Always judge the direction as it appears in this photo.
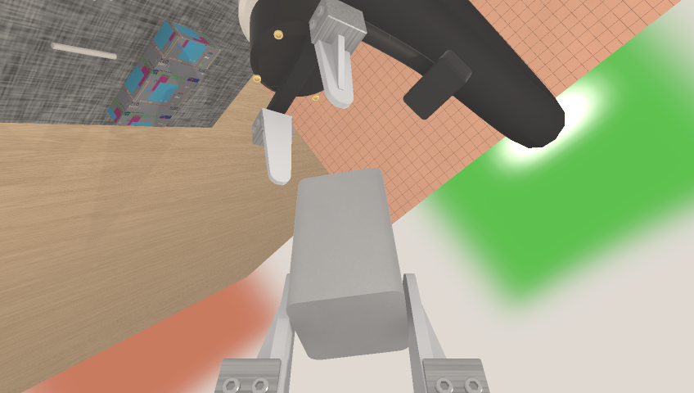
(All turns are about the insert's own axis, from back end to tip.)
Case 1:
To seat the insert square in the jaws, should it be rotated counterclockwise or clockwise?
clockwise

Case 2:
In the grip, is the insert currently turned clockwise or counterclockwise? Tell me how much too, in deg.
counterclockwise, 9 degrees

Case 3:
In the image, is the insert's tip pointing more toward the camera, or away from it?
away
